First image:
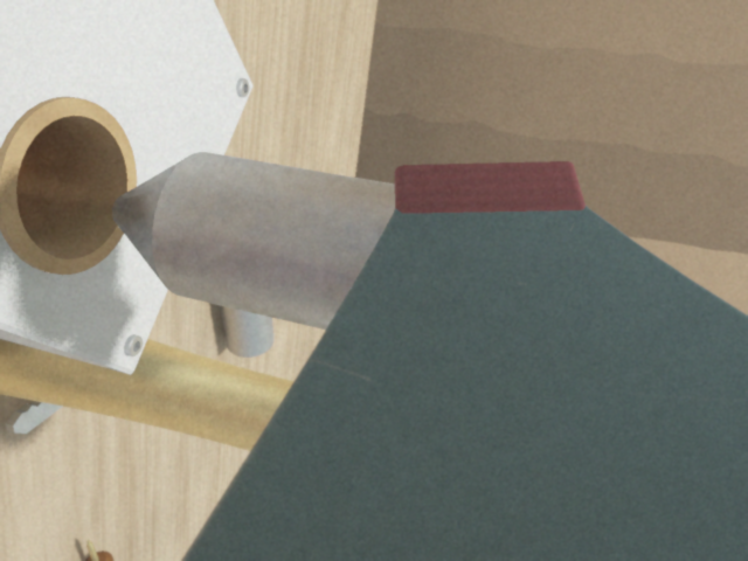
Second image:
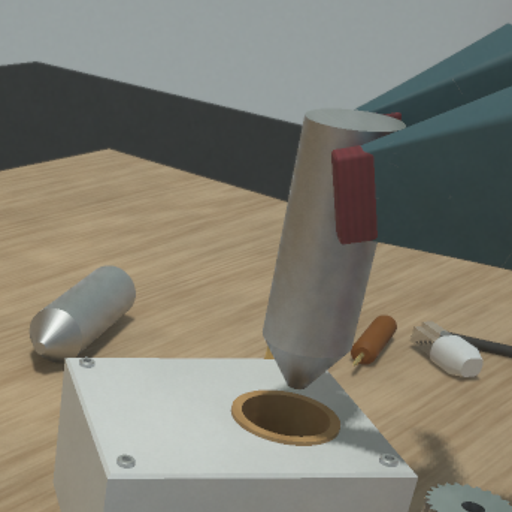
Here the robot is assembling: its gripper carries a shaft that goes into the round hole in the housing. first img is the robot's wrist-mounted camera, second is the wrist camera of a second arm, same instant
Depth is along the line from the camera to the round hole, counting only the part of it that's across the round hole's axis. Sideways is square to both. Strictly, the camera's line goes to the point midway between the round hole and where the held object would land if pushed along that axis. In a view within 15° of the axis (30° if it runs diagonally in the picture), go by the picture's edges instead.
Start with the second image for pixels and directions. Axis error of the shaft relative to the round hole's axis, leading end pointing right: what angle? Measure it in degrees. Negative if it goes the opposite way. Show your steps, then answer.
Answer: Leading end at (296, 385)
50 mm back along its center line: (336, 201)
If it were straight, that would be at (337, 201)
The difference has a component of 0.3 px left
At about 4.32 px/mm, that's 0.3 / 4.32 = 0.1 mm
Its back end leans asin(0.1 / 50) = 0° that way
Answer: 0
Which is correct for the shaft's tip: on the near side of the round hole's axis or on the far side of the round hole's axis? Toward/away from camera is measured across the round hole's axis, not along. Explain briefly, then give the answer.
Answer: The second image: leading end at (296, 385), round hole at (285, 414)
The first image: leading end at (122, 210), round hole at (79, 189)
Let g be the gap along the axis, d the offset away from the second image's camera, and s the offset to the right in the second image
s ≈ 1.1 mm
In the second image it looks 8.2 mm out along the axis: 0.89 g + 0.45 d = 8.2
In the first image it looks 1.9 mm across the axis (down is positive): 0.74 d + 0.67 s = 1.9
Solving: g = 8.4 mm, d = 1.6 mm
Answer: Far side
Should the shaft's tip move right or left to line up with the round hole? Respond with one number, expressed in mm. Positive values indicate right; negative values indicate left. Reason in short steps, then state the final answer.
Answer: Leading end at (296, 385), round hole at (285, 414)
Gap along the axis ≈ 8.4 mm
Pushed straight in, it lands at (290, 413)
Its miss has a component of 4.4 px right
Scale that way ≈ 3.88 px/mm
Offset = 4.4 / 3.88 = 1.1 mm
Answer: -1.1
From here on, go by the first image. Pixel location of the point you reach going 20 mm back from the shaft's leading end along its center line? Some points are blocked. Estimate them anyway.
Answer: (235, 233)
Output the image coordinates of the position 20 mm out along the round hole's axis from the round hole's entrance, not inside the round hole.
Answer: (188, 211)
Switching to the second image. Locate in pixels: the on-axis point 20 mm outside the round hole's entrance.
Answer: (300, 347)
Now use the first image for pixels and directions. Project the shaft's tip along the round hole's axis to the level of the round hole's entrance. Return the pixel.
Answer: (78, 201)
